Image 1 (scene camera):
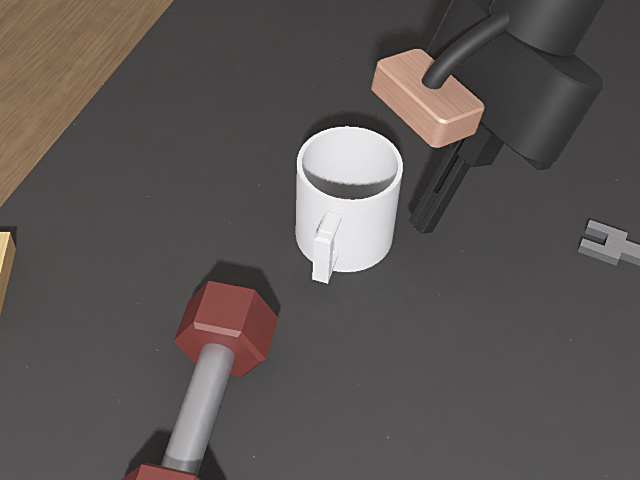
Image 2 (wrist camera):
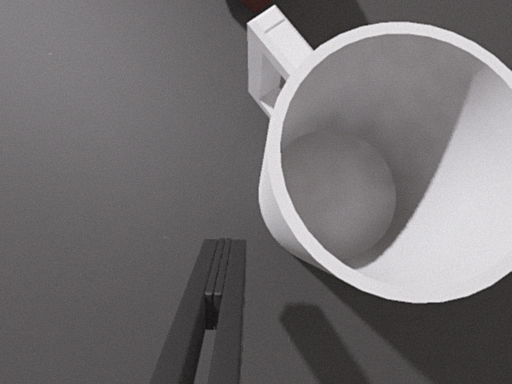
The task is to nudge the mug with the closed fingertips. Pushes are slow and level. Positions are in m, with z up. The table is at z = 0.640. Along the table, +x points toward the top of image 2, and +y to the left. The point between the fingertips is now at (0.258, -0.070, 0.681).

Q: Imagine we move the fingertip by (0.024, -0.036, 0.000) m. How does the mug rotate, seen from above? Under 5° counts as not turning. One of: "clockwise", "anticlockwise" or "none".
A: none
